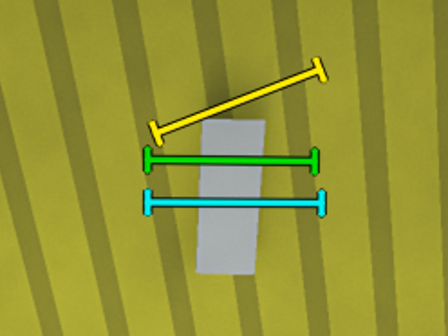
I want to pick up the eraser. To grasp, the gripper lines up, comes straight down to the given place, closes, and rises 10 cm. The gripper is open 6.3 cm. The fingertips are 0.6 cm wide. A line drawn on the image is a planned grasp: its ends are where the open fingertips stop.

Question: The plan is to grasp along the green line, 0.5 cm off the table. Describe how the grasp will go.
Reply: It's held firmly, and lifts cleanly.
